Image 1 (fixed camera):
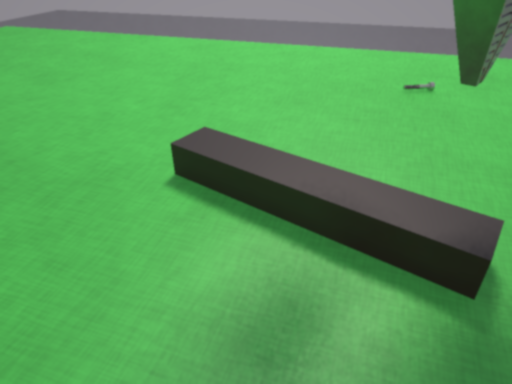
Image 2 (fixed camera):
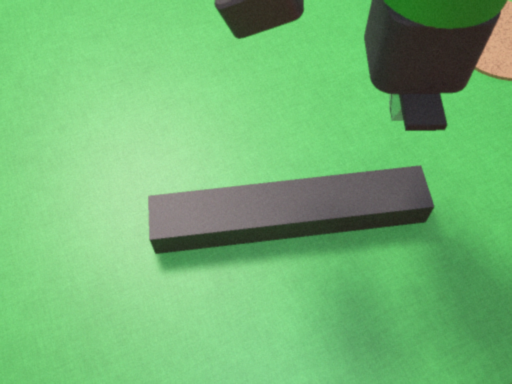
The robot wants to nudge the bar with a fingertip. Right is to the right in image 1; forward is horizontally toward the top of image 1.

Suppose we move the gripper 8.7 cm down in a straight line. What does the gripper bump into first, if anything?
The bar
